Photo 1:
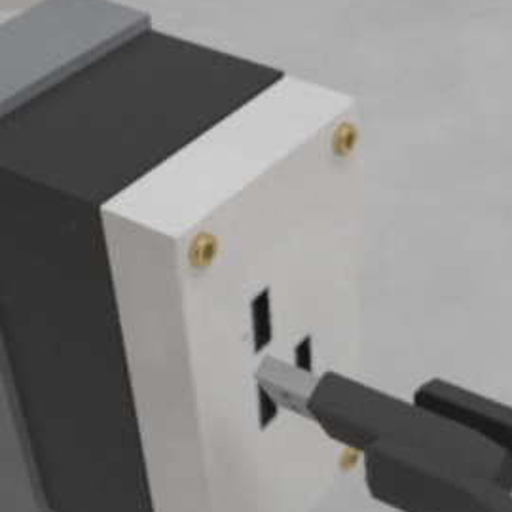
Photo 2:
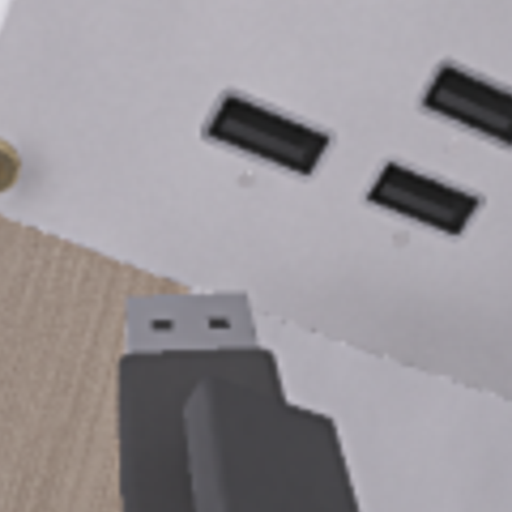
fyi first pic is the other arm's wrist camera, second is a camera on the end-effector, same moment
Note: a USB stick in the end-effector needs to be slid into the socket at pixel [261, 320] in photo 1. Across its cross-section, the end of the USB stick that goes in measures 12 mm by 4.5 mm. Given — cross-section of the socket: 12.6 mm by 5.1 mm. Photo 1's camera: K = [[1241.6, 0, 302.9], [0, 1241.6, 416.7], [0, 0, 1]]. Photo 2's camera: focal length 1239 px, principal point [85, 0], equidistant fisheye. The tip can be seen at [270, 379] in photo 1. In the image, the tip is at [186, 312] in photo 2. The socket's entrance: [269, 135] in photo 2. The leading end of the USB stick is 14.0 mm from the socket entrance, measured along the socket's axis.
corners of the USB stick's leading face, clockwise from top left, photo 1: [265, 353], [288, 383], [275, 405], [251, 375]
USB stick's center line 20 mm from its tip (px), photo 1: [366, 420]
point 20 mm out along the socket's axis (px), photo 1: [349, 358]
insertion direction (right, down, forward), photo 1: [-0.81, -0.38, 0.45]
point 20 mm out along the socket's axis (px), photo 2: [305, 227]
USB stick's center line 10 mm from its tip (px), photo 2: [193, 369]
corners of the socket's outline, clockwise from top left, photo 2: [227, 93], [331, 137], [309, 176], [205, 134]
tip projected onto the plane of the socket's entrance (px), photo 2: [172, 243]
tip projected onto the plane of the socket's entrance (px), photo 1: [207, 351]
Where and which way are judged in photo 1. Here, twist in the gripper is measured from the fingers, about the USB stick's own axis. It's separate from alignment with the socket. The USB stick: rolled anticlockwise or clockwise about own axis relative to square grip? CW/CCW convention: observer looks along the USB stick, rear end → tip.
anticlockwise
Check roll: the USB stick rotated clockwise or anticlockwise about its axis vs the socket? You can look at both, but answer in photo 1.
anticlockwise
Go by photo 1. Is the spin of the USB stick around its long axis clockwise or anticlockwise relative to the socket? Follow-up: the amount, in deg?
26.4° anticlockwise
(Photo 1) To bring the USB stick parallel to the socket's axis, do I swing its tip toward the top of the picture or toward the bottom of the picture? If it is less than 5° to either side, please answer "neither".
neither
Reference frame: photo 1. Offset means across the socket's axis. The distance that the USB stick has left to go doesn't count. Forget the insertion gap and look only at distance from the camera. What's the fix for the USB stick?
Move it away from the camera.
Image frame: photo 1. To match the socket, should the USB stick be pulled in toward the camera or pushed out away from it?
Pushed out
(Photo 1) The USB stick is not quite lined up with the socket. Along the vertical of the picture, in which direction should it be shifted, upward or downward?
Upward
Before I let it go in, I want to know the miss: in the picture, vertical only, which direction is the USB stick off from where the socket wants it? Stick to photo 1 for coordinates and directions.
Down
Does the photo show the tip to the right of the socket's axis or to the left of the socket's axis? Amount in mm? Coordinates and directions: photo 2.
13.0 mm left
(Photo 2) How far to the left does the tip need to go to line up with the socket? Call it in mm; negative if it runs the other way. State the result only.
-13.0
